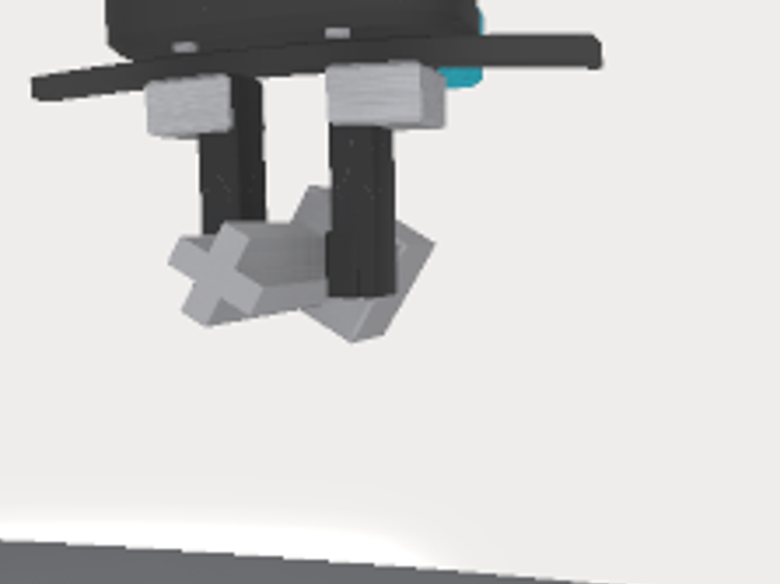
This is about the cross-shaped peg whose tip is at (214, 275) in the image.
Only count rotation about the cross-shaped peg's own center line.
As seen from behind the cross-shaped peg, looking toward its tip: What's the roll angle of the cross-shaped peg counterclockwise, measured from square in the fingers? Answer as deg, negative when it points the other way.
30

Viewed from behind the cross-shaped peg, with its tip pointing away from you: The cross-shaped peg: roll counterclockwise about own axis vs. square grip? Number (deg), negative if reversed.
30

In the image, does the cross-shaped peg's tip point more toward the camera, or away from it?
toward

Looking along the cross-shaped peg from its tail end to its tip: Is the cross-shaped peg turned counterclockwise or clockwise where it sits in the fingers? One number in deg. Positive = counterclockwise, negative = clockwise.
30
